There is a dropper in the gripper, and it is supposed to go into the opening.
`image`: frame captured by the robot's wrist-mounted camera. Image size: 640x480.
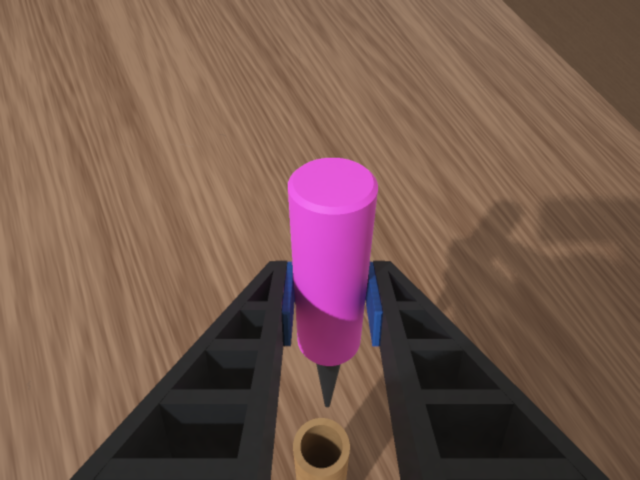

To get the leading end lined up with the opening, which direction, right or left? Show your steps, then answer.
Leading end at (327, 404), opening at (321, 445)
Gap along the axis ≈ 6.6 mm
Pushed straight in, it lands at (327, 413)
Its miss has a component of 5.1 px right
Scale that way ≈ 2.83 px/mm
Offset = 5.1 / 2.83 = 1.8 mm
Final answer: left

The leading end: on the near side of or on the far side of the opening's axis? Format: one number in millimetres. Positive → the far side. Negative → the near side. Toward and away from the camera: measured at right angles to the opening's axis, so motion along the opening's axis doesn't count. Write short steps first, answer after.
Leading end at (327, 404), opening at (321, 445)
Gap along the axis ≈ 6.6 mm
Pushed straight in, it lands at (327, 413)
Its miss has a component of 32.9 px to the far side
Scale that way ≈ 2.83 px/mm
Offset = 32.9 / 2.83 = 11.6 mm
Final answer: 11.6

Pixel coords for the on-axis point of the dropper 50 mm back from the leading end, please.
(329, 322)

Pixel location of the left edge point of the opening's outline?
(300, 445)

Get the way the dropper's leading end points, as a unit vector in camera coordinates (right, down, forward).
[0.00, 0.71, 0.70]
